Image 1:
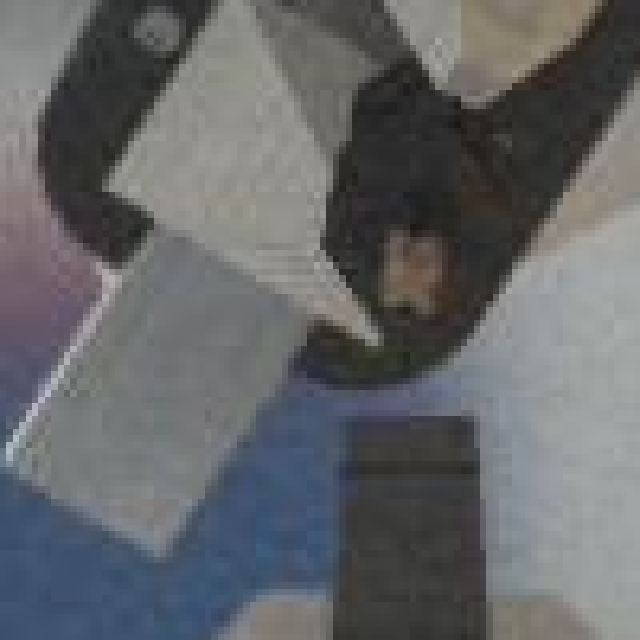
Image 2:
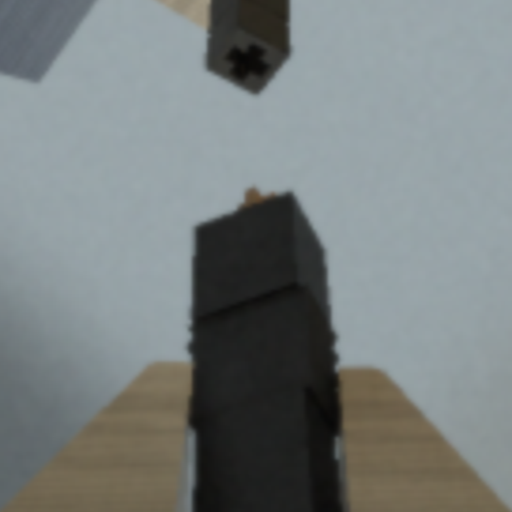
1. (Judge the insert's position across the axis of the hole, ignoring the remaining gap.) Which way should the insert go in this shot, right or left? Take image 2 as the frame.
It should go left.

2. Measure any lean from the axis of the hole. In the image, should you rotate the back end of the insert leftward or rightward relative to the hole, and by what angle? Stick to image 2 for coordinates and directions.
Leftward, 2°

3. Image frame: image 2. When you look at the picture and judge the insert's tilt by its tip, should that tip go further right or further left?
The tip should go further right.

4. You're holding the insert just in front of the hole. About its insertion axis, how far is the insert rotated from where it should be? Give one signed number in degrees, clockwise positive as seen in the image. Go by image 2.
+33°

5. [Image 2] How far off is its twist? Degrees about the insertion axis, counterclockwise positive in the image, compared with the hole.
-33

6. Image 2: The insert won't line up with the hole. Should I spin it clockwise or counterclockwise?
Spin it 33° counterclockwise.

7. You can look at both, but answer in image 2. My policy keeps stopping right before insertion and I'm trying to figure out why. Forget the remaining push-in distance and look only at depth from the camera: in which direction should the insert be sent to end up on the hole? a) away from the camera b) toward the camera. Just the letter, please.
b

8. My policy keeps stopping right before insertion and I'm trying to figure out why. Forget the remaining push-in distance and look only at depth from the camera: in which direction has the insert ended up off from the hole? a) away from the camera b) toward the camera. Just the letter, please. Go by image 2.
a

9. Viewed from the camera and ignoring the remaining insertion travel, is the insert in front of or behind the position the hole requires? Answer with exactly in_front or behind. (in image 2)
behind

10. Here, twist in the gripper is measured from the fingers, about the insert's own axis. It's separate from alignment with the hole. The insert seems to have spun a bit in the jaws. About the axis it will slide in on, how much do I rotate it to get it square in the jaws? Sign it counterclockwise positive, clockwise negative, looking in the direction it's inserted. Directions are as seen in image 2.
-25°
